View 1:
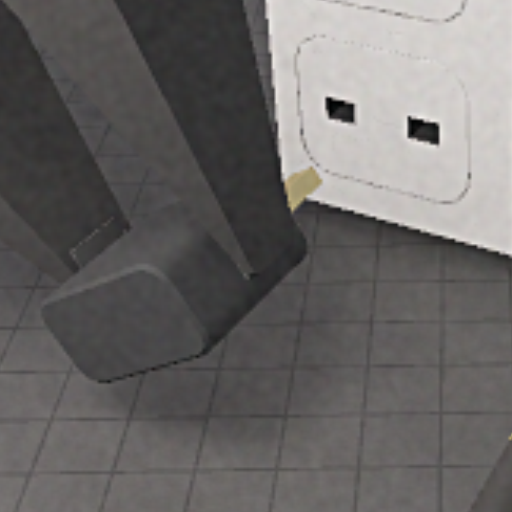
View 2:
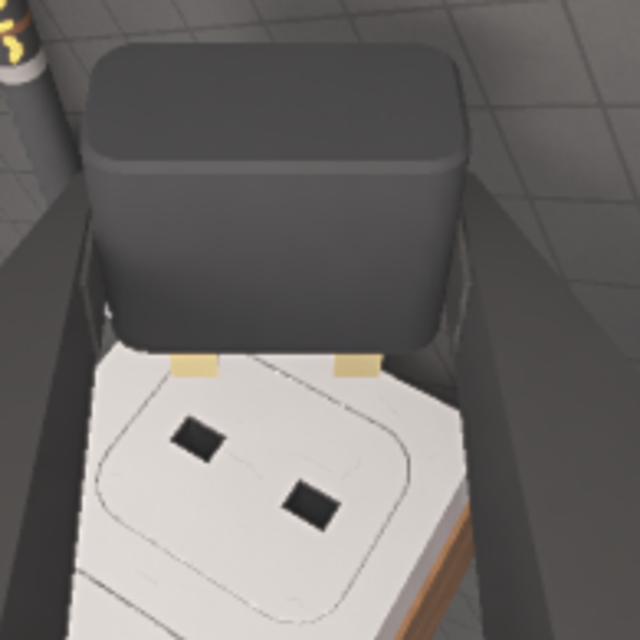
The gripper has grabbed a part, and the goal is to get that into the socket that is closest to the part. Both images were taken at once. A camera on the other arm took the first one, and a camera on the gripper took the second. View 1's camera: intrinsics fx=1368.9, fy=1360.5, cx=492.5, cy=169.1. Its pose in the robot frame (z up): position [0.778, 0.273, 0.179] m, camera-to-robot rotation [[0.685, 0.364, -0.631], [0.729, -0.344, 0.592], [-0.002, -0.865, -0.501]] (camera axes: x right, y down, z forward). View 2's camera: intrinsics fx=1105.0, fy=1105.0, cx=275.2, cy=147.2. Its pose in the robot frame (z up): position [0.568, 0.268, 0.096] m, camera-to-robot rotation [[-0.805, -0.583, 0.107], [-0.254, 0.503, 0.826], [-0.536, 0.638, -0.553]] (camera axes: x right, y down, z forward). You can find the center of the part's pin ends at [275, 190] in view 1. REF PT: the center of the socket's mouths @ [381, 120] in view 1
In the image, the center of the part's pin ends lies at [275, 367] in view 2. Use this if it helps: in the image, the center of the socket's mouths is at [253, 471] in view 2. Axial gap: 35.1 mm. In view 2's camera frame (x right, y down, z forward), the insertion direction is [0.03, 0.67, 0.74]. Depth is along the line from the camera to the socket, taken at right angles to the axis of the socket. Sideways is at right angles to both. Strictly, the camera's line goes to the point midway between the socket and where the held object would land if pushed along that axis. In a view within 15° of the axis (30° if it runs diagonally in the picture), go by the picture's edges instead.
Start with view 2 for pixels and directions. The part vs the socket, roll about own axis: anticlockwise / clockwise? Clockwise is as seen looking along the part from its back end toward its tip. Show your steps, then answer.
Across its tip, its midline runs from [173, 367] to [378, 367]
Matched to the socket, that would run from [192, 322] to [365, 415]
So it's rolled about 32° anticlockwise
Final answer: anticlockwise
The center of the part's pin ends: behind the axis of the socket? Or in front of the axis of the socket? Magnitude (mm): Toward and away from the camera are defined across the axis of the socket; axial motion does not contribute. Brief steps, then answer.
View 2: tip at [275, 367], socket at [253, 471]
View 1: tip at [275, 190], socket at [381, 120]
Let g be the gap along the axis, d the offset away from view 2's camera, and s the offset to the right in view 2
s ≈ 4.6 mm
In view 2 it looks 13.3 mm out along the axis: 0.44 g + 0.9 d - 0.03 s = 13.3
In view 1 it looks 26.6 mm out along the axis: 0.67 g + 0.1 d + 0.74 s = 26.6
Solving: g = 34.9 mm, d = -2.2 mm
Final answer: in front, 2.2 mm
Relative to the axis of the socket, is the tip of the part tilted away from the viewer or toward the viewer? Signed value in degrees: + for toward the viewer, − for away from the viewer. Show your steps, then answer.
Tip at [275, 367]
50 mm back along its center line: [275, 99]
If it were straight, that would be at [259, 117]
The difference has a component of 17.1 px away from the viewer
At about 6.81 px/mm, that's 17.1 / 6.81 = 2.5 mm
Its back end leans asin(2.5 / 50) = 3° that way, so its tip points toward the viewer
Final answer: 3
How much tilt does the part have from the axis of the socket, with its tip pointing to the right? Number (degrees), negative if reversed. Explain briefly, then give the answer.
Tip at [275, 367]
50 mm back along its center line: [275, 99]
If it were straight, that would be at [259, 117]
The difference has a component of 17.9 px to the right
At about 9.49 px/mm, that's 17.9 / 9.49 = 1.9 mm
Its back end leans asin(1.9 / 50) = 2° that way, so its tip points to the left
Final answer: -2
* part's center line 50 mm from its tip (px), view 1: [119, 328]
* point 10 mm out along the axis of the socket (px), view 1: [358, 139]
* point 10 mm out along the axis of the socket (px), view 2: [250, 442]
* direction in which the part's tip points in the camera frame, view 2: [0.00, 0.71, 0.71]
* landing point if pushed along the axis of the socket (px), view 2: [282, 480]
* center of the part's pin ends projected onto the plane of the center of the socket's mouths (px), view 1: [363, 120]
